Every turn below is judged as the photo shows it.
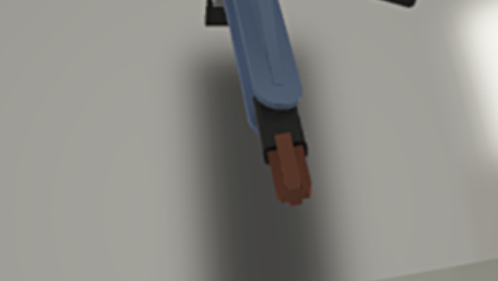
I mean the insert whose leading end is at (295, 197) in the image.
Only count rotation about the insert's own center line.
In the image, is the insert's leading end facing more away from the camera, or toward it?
Toward
